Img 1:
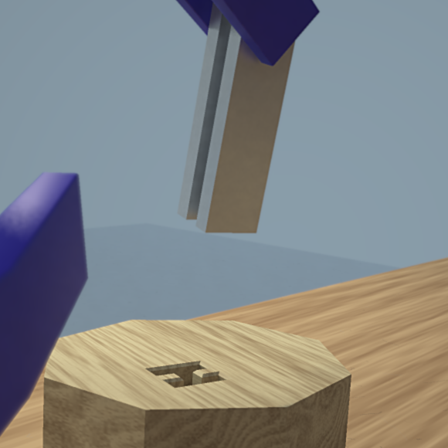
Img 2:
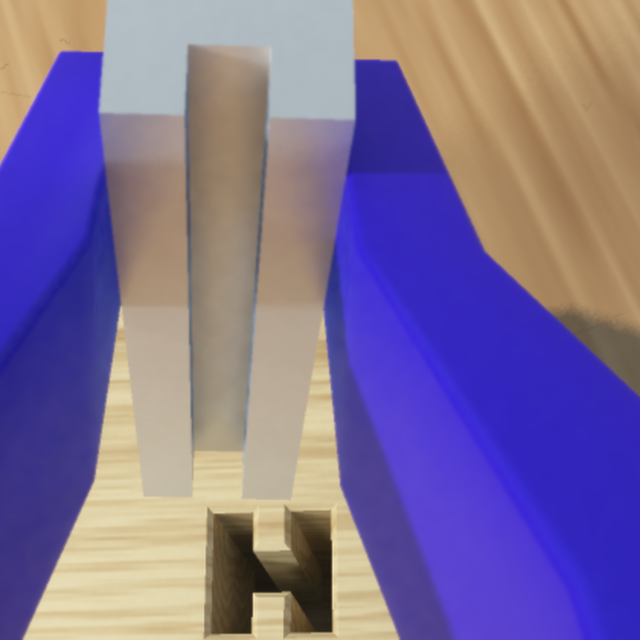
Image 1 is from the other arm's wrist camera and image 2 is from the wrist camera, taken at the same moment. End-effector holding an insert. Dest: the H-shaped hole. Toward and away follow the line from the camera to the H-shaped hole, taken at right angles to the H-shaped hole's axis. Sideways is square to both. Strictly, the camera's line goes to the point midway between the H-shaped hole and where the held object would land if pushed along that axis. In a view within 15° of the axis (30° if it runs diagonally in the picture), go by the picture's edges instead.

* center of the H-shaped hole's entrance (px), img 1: [188, 373]
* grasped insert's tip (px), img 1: [216, 223]
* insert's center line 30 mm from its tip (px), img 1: [241, 91]
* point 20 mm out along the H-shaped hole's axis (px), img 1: [192, 289]
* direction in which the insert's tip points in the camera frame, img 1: [-0.20, 0.94, 0.29]
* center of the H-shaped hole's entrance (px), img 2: [271, 570]
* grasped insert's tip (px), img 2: [219, 428]
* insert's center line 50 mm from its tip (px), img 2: [226, 158]
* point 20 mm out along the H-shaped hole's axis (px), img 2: [241, 524]
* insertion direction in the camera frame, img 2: [0.16, 0.44, 0.88]
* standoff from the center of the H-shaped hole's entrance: 35.0 mm
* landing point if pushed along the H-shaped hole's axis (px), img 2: [274, 524]
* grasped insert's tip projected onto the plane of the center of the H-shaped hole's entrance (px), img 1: [208, 371]

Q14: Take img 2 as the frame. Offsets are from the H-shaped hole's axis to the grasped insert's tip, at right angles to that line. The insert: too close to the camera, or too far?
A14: Too far

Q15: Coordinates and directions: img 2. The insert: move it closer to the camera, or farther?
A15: Closer

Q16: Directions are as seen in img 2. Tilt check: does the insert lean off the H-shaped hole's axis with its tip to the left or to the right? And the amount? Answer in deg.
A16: left, 10°

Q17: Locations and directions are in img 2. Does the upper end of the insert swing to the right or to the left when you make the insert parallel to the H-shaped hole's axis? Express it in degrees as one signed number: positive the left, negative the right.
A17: 10

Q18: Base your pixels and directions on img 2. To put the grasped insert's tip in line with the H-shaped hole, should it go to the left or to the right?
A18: left
